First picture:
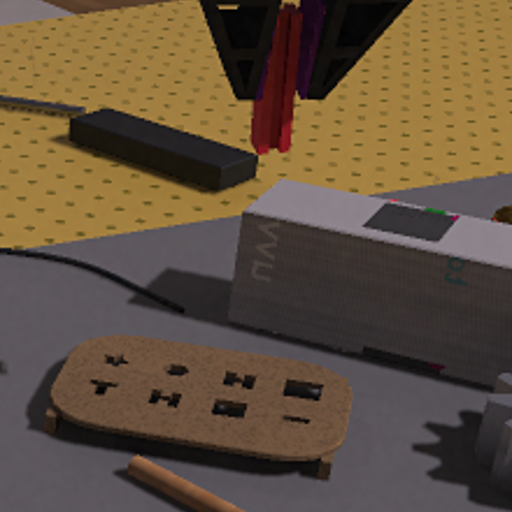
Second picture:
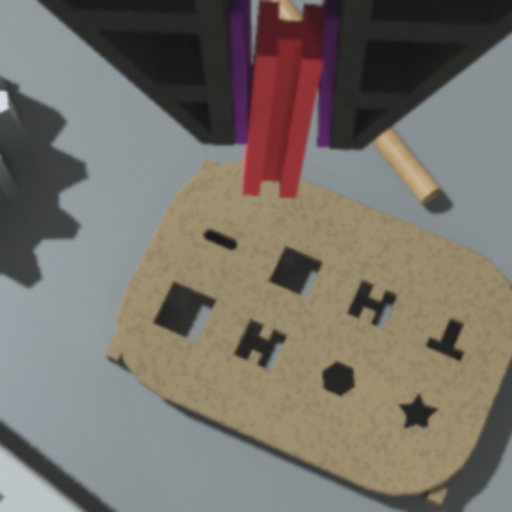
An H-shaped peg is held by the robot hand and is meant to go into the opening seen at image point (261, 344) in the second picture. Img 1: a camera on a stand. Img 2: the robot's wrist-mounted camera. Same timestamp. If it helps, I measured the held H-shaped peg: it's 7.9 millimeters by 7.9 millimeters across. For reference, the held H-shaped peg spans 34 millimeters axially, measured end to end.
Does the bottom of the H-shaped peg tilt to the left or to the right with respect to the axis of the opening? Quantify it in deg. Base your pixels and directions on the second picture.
6° left

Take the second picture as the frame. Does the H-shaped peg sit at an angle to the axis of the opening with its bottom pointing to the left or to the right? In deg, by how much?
6° left

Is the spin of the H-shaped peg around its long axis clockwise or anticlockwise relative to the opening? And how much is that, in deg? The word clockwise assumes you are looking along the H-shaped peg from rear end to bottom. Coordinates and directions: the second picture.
22° anticlockwise

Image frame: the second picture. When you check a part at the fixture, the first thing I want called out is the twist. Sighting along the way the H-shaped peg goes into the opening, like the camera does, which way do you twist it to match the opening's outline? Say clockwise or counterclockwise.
clockwise

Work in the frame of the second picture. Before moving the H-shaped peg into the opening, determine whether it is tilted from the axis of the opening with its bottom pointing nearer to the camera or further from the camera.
nearer

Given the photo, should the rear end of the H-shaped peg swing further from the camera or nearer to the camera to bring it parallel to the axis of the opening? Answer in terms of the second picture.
nearer

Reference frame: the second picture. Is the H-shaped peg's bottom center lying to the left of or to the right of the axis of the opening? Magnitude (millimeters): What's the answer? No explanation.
3.8 mm right

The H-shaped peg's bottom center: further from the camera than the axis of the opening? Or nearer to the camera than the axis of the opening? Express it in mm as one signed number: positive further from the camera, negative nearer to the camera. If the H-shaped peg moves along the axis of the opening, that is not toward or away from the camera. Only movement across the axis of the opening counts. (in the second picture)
6.2

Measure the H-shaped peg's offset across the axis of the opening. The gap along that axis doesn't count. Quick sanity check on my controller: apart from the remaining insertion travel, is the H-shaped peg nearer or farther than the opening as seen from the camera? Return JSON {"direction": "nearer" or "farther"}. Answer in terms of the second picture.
{"direction": "farther"}
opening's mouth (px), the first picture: (238, 379)
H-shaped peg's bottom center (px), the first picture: (269, 146)
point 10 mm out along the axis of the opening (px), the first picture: (243, 347)
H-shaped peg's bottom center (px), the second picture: (270, 173)
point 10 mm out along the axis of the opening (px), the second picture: (259, 330)
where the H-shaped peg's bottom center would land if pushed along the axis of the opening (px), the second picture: (276, 315)
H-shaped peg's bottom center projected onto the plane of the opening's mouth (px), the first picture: (233, 391)
